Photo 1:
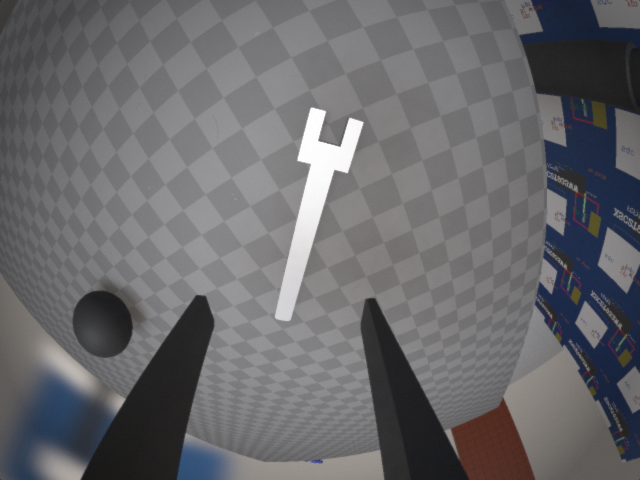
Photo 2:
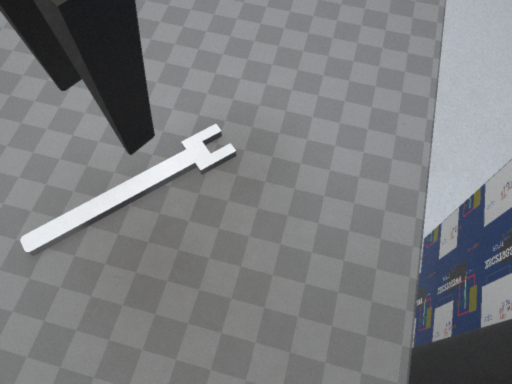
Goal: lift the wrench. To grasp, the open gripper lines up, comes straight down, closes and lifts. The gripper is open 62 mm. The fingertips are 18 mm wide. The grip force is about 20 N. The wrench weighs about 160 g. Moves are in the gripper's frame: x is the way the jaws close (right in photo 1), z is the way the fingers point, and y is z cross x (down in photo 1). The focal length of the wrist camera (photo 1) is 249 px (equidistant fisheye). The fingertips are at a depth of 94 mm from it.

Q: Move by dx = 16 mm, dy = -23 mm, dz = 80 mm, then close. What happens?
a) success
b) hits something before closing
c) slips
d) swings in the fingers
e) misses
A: a

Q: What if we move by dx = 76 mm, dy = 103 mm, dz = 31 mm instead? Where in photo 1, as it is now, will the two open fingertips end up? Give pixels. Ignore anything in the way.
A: (355, 371) and (427, 363)

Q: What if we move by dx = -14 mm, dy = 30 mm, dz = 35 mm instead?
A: (218, 300) and (322, 303)

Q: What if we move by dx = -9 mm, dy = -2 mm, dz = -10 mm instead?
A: (181, 320) and (342, 327)
